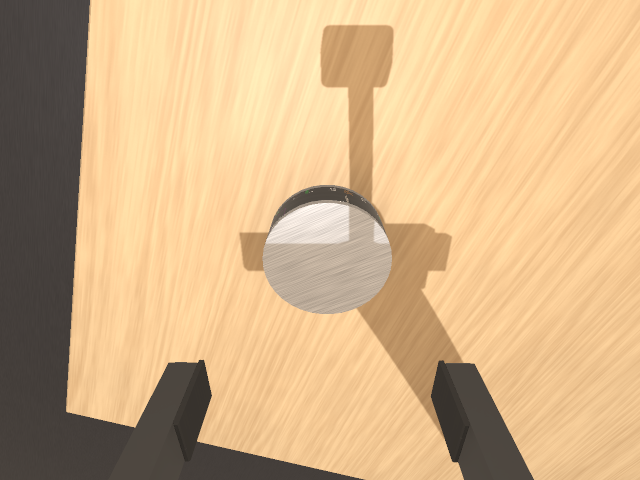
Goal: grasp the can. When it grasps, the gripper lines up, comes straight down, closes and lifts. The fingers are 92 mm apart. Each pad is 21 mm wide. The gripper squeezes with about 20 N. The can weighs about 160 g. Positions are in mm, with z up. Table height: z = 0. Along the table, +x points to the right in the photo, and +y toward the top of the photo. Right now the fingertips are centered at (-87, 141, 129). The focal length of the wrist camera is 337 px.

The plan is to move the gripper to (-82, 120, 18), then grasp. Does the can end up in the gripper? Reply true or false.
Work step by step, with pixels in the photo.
Open fingertips: (265, 272) and (391, 272)
Their height above the table: 18 mm
Way in: clear.
The fingers overlap it by 17 mm from their tips.
Width at the pads: 82 mm
Once gripped, the pads press on it about 10° from head-on.
Weight: about 160 g
Center of mass: (326, 250), 18 mm horizontally from the middle of where it's gripped
The pads can hold that.
Answer: true
